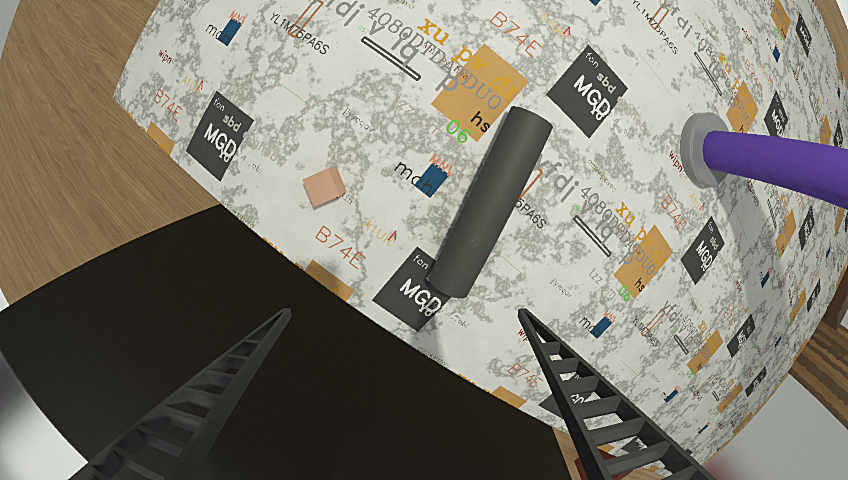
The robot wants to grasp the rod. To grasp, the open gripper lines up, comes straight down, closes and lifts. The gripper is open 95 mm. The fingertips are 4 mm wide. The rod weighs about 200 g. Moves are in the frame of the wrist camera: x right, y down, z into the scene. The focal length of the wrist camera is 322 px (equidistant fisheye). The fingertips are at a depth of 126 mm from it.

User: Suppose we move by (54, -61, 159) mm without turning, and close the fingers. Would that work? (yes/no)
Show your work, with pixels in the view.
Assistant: Open fingertips: (421, 205) and (525, 205)
Their height above the table: 15 mm
Way in: clear.
The fingers overlap it by 26 mm from their tips.
Width at the pads: 46 mm
Once gripped, the pads press on it about 25° from head-on.
Weight: about 200 g
Center of mass: (490, 204), 2 mm horizontally from the middle of where it's gripped
The pads can hold that.
Answer: yes
